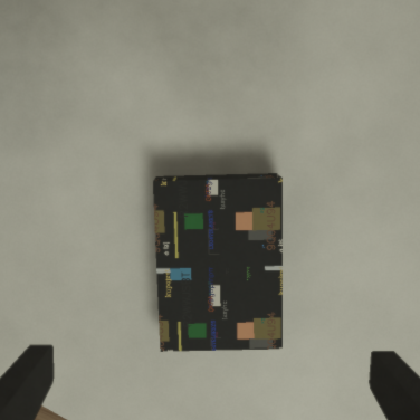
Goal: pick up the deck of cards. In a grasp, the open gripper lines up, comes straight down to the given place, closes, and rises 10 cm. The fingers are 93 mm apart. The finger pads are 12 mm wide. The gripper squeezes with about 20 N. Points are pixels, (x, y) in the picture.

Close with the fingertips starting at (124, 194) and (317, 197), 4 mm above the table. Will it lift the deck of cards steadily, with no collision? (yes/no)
yes
